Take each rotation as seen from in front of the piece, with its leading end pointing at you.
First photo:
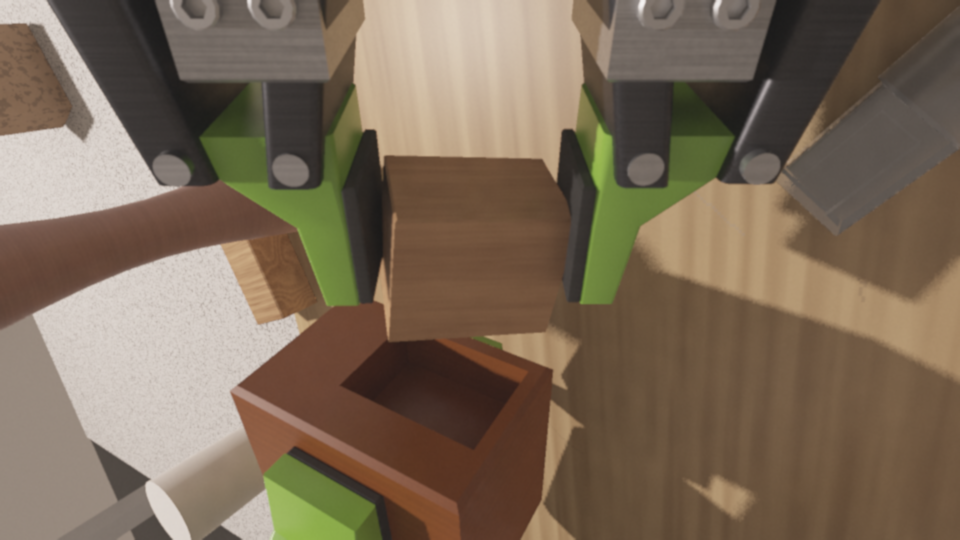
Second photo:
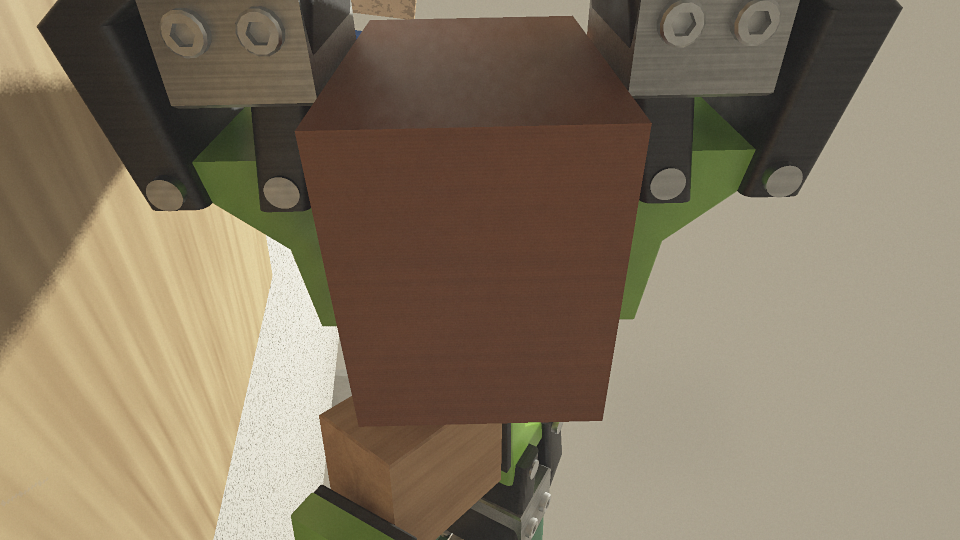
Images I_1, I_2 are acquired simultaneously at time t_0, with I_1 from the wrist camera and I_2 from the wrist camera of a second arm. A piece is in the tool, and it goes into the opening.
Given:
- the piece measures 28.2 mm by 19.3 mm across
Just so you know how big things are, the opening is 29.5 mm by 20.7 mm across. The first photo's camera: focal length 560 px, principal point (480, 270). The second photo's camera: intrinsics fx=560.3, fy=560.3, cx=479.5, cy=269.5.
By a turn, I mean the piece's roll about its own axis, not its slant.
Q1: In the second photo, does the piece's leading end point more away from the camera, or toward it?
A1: toward
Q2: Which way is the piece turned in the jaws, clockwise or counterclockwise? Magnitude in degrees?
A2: clockwise, 11 degrees
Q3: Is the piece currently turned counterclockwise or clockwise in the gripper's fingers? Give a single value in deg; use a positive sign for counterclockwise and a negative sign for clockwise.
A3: -11
